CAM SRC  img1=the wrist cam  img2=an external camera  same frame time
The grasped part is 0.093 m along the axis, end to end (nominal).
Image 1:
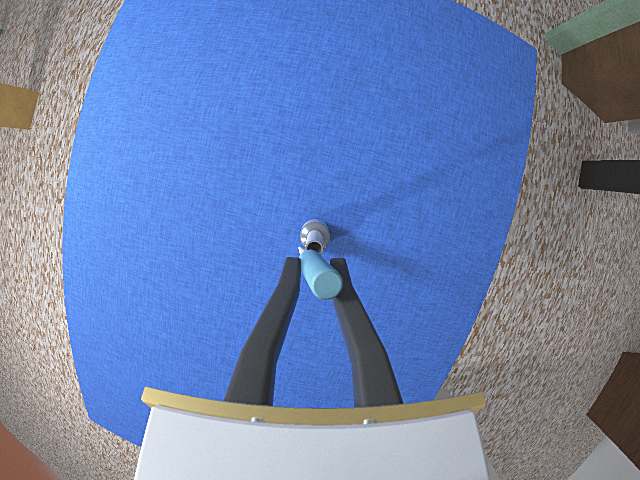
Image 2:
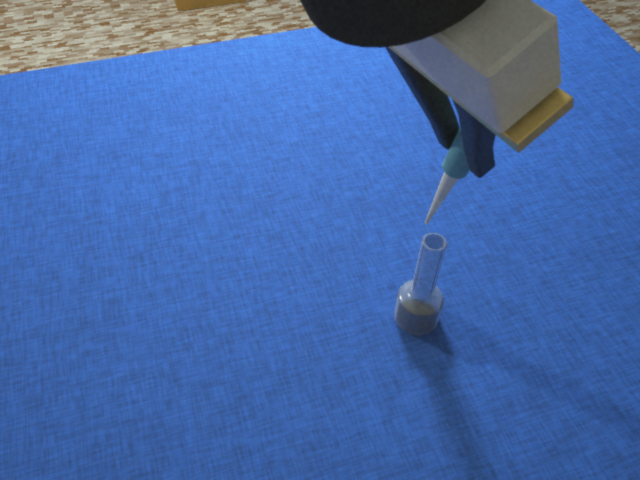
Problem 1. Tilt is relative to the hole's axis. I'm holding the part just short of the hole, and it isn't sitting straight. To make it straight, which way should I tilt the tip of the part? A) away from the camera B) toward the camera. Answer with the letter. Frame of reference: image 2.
B

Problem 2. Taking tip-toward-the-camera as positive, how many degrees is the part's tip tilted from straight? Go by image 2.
-5 degrees

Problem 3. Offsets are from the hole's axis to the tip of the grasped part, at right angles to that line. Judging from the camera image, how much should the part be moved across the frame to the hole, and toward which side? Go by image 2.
6.8 mm toward the right

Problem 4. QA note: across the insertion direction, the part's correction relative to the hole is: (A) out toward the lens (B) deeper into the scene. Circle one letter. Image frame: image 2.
A

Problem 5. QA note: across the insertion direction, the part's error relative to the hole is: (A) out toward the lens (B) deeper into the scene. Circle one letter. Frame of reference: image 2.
B

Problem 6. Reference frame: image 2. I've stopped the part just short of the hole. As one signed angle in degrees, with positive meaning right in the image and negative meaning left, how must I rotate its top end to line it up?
-10°

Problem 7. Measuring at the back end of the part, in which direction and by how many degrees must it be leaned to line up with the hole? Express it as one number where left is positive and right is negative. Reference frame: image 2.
+10°
